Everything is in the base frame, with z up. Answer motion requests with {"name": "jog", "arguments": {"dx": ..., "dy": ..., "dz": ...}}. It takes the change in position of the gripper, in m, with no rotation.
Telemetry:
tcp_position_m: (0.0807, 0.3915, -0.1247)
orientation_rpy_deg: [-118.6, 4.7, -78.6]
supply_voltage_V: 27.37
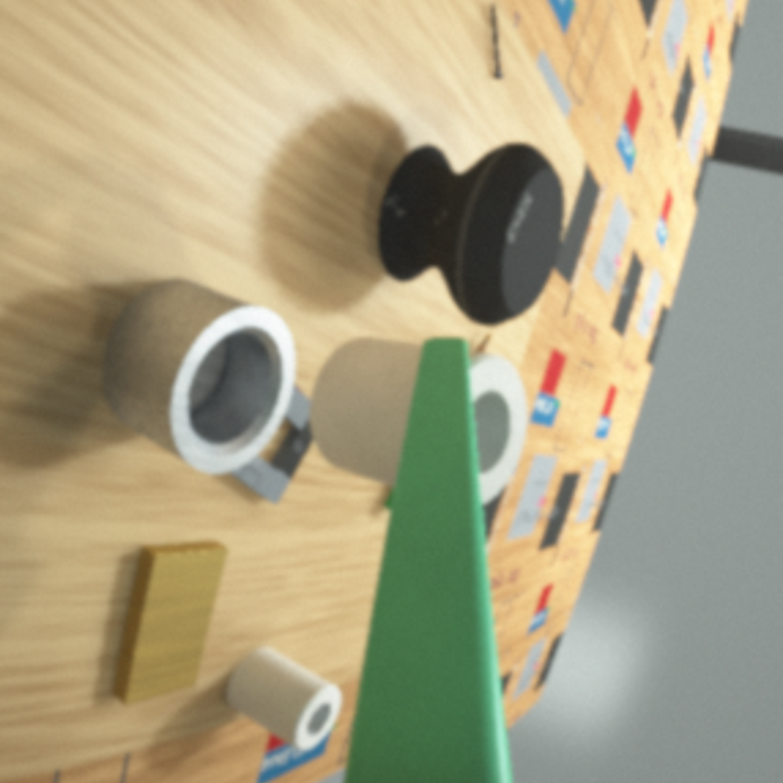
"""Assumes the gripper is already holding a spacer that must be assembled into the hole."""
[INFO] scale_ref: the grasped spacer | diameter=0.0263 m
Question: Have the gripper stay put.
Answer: {"name": "jog", "arguments": {"dx": 0.0000, "dy": 0.0000, "dz": 0.0000}}
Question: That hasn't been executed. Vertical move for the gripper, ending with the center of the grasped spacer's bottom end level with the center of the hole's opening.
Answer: {"name": "jog", "arguments": {"dx": 0.0000, "dy": 0.0000, "dz": -0.0335}}
